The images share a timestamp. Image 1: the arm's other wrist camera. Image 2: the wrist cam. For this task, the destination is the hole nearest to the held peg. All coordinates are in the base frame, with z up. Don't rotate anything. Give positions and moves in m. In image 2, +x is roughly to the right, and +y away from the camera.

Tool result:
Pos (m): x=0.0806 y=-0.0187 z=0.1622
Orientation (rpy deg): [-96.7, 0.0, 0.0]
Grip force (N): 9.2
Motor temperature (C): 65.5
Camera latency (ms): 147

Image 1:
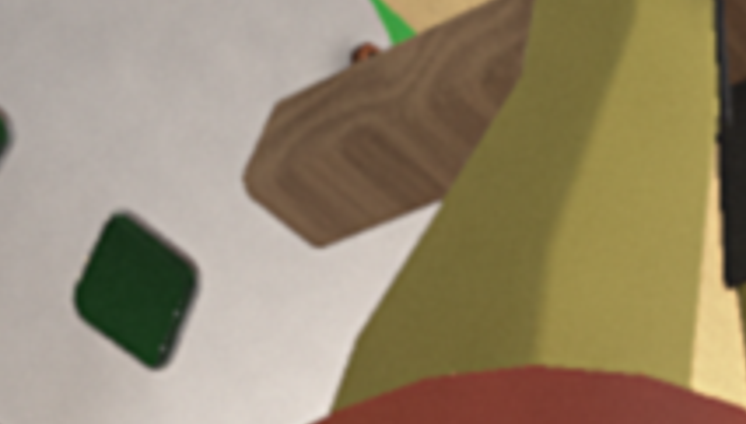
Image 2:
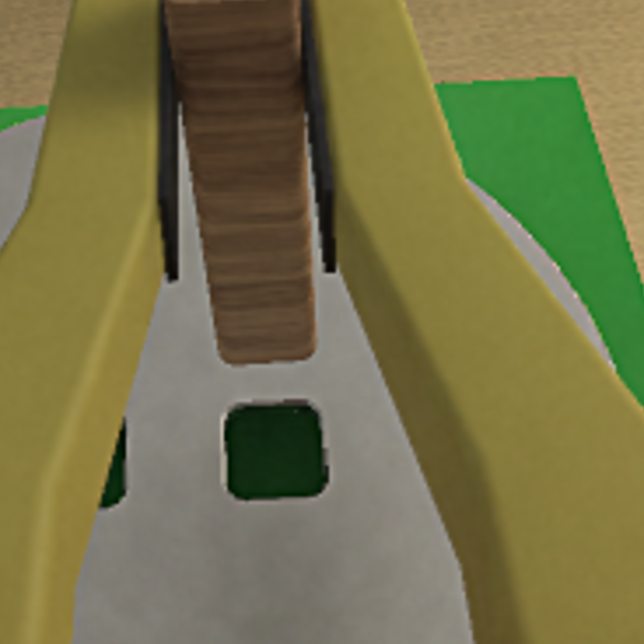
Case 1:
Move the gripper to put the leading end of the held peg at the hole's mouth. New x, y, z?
x=0.0808 y=-0.0241 z=0.1408
